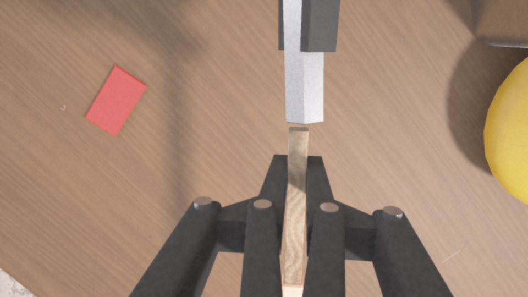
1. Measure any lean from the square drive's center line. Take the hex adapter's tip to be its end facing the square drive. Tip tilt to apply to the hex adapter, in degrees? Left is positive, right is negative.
+3°
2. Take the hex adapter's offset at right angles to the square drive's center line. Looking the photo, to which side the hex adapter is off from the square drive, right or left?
Right
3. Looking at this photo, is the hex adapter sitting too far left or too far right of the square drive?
It's sitting too far right.
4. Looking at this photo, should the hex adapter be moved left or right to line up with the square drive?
It should be moved left.
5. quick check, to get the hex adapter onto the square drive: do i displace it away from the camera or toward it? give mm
toward the camera, 3.2 mm
